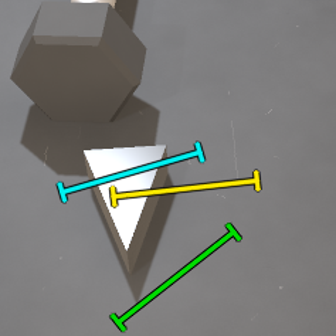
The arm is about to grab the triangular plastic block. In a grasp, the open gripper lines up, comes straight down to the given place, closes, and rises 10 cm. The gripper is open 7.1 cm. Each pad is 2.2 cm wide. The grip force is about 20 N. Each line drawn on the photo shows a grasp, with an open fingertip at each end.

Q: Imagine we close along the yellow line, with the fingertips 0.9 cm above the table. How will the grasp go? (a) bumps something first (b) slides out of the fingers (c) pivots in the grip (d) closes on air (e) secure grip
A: a
